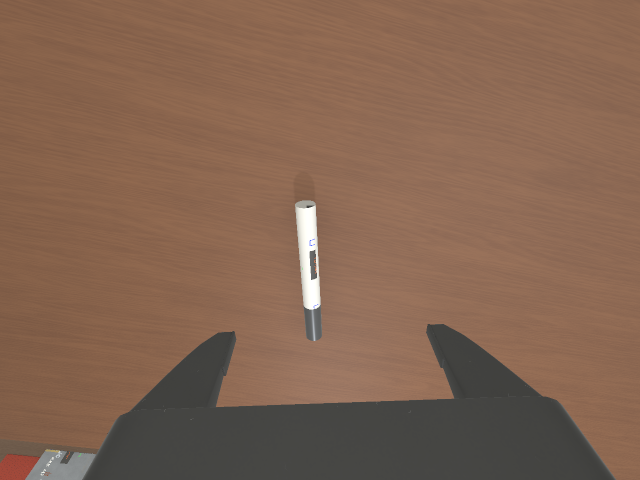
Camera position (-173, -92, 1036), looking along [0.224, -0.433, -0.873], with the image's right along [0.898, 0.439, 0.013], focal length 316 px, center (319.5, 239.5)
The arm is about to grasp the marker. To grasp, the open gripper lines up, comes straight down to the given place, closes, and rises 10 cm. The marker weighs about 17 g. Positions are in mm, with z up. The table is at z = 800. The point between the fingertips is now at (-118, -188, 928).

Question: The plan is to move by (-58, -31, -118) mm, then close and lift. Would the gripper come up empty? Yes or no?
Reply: Yes
